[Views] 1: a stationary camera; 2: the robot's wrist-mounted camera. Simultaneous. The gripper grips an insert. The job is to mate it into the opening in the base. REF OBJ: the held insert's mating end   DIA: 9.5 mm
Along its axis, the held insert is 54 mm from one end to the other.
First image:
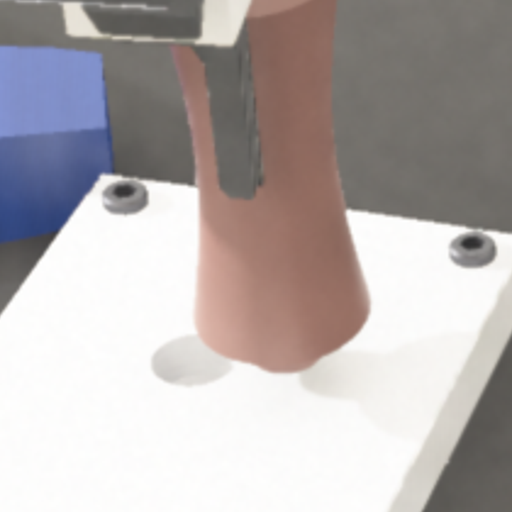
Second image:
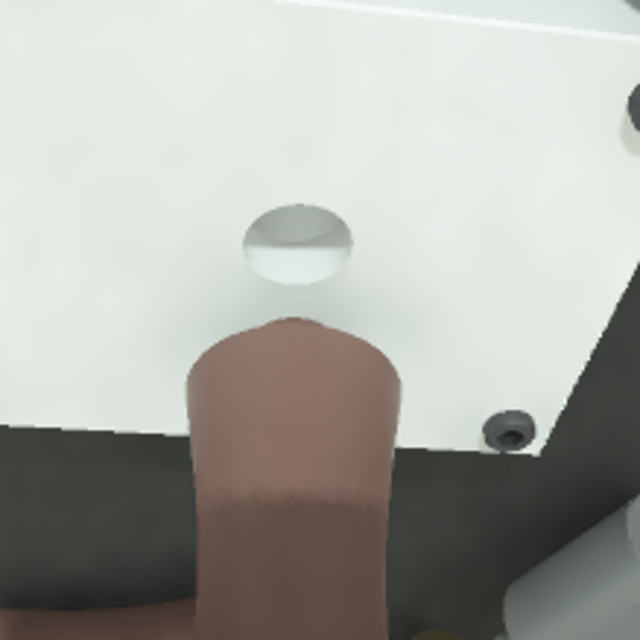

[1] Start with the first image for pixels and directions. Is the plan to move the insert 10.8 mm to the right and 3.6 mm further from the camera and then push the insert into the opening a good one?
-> Not yet. That move goes the wrong way. Tilt the insert's back end 3° further from the camera, pivoting on its leading end. Shift the insert 10.8 mm to the left and 3.6 mm further from the camera. Then slide it straight in.
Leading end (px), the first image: [286, 349]
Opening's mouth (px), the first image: [193, 359]
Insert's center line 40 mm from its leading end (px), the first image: [255, 68]
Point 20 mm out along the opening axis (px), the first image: [177, 220]
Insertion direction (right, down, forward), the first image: [0.01, 0.82, 0.58]
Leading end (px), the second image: [294, 347]
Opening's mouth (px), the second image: [297, 245]
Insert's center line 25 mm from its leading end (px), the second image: [291, 571]
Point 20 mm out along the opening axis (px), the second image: [307, 413]
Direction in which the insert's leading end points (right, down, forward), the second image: [0.00, -0.72, 0.69]
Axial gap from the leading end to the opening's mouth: 2.8 mm
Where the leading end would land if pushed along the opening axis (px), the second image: [293, 327]
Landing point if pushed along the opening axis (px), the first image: [288, 368]
